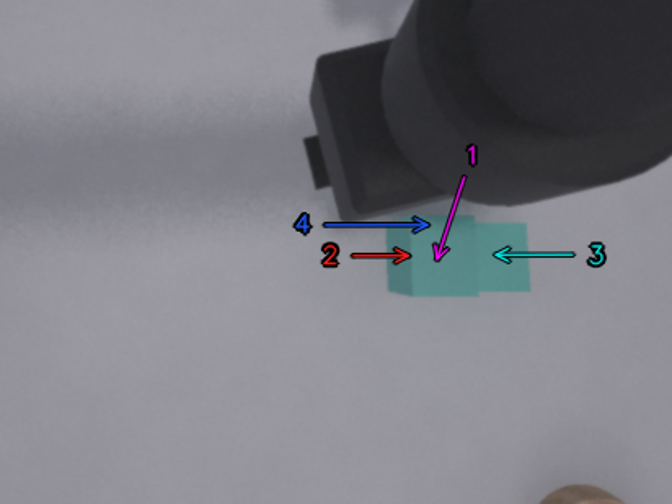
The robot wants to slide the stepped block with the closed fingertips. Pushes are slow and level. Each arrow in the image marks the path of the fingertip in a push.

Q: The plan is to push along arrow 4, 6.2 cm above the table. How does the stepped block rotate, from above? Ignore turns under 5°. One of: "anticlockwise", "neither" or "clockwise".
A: clockwise
